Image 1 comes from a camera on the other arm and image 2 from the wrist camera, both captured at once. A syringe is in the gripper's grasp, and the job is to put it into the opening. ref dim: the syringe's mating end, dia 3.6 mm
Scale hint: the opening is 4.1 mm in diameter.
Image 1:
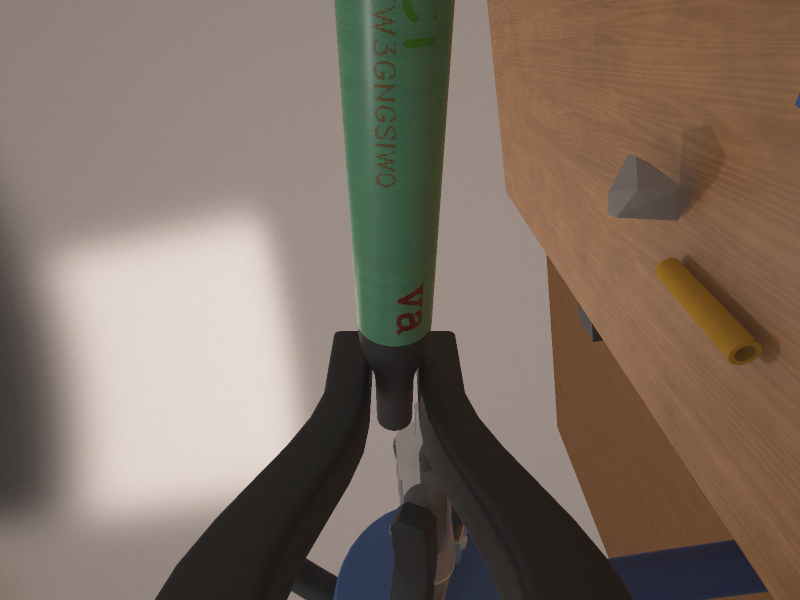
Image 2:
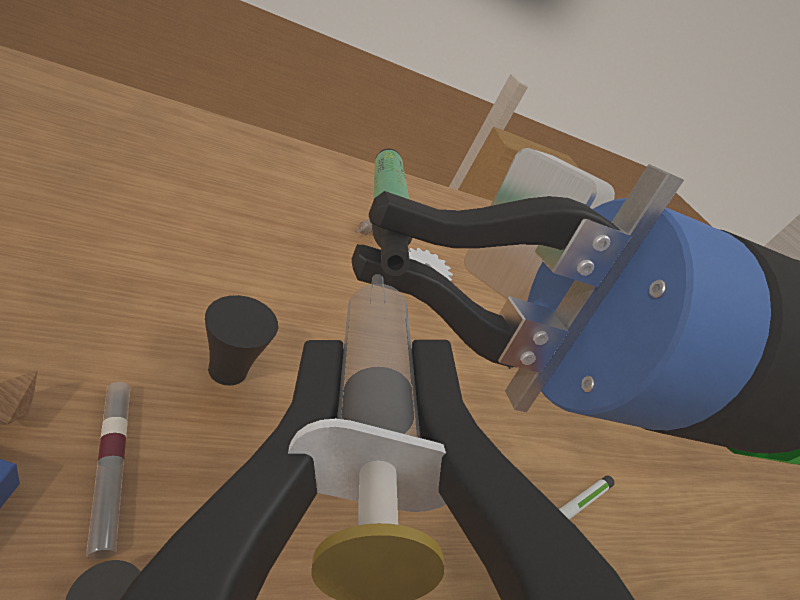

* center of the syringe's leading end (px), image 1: [421, 406]
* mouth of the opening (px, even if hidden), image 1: [394, 415]
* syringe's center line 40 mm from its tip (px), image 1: [425, 501]
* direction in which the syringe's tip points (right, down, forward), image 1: [-0.06, -0.76, -0.64]
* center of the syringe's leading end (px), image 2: [377, 279]
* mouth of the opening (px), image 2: [395, 262]
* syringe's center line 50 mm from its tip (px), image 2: [377, 429]
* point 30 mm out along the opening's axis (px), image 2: [399, 325]
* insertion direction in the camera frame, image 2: [-0.03, -0.48, 0.87]
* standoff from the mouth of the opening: 0.5 mm
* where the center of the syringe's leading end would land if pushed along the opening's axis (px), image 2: [377, 278]
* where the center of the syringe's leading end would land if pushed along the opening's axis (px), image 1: [421, 405]
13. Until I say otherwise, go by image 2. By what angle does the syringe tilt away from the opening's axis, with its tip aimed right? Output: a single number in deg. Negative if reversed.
0
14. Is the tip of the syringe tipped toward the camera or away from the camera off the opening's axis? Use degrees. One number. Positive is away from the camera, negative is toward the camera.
-4
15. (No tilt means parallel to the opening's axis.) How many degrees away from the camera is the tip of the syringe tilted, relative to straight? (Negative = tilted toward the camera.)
-4°
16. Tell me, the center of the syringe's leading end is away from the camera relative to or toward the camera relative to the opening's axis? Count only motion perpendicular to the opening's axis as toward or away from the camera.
away
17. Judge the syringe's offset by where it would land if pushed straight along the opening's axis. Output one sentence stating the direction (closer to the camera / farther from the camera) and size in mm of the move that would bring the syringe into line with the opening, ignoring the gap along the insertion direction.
Move it 4.2 mm closer to the camera.
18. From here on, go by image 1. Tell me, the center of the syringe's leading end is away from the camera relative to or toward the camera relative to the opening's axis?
away
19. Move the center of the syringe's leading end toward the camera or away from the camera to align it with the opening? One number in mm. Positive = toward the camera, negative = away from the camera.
2.9
